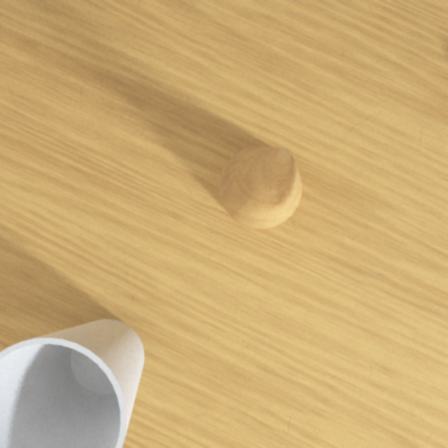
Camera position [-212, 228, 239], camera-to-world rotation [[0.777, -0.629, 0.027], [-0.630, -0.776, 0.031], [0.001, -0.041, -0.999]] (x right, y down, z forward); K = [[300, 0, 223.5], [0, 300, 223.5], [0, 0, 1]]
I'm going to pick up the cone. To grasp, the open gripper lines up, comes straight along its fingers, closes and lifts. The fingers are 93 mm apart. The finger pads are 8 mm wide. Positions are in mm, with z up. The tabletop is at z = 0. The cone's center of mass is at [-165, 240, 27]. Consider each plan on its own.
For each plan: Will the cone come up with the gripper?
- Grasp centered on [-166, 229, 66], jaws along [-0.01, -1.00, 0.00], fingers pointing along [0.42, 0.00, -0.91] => Yes
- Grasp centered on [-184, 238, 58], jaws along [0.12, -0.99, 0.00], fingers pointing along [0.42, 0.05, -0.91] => No
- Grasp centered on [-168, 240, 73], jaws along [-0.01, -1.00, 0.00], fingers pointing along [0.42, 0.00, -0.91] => Yes
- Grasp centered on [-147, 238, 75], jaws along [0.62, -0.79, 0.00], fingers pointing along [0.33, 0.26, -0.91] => No
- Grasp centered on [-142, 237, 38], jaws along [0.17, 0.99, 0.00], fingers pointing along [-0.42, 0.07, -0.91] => No
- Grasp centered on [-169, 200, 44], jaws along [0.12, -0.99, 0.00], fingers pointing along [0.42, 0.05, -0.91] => No
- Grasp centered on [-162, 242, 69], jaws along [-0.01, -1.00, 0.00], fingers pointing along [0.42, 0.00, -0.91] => Yes
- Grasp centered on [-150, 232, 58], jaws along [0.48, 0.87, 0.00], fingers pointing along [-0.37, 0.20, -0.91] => No
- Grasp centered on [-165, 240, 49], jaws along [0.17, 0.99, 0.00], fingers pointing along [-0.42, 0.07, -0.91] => Yes
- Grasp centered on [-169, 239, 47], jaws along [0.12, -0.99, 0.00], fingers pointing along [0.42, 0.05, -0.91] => Yes
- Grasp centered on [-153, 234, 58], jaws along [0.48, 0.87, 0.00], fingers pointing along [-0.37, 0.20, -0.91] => No
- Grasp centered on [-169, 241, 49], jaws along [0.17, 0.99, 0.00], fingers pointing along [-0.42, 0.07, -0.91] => Yes
